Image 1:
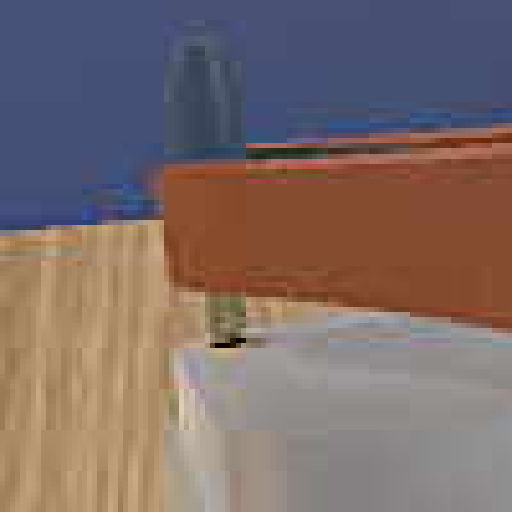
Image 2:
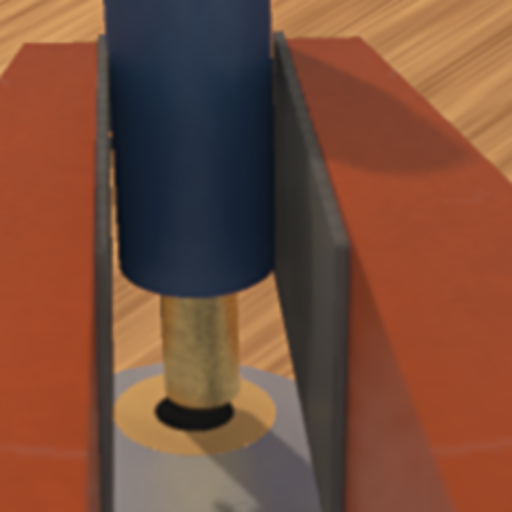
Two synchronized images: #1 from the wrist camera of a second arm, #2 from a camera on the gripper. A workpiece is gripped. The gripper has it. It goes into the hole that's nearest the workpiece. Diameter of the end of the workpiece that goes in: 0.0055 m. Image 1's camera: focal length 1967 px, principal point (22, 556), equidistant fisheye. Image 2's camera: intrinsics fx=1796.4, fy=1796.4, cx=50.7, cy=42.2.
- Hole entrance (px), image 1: (227, 343)
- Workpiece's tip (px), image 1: (228, 335)
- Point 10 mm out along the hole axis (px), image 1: (220, 278)
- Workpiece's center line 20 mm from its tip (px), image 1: (215, 203)
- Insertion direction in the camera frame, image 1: [0.13, 0.94, 0.32]
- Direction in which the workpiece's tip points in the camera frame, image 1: [0.12, 0.93, 0.35]
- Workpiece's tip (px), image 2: (202, 396)
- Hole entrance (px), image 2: (194, 411)
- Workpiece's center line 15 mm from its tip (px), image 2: (195, 208)
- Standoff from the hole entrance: 1.1 mm
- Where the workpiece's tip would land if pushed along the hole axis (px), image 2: (203, 410)
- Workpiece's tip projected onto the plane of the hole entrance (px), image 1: (229, 342)
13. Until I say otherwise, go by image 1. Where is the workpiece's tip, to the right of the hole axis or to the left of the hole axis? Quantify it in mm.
0.3 mm right
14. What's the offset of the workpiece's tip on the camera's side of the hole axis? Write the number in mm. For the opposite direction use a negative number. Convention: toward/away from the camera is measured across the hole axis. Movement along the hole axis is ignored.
-0.6
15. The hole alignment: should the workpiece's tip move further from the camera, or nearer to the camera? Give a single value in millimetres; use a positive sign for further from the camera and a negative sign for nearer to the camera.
-0.6
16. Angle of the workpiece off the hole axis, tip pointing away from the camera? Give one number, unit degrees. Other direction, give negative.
2.0
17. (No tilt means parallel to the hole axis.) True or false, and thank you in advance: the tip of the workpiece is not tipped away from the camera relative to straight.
False
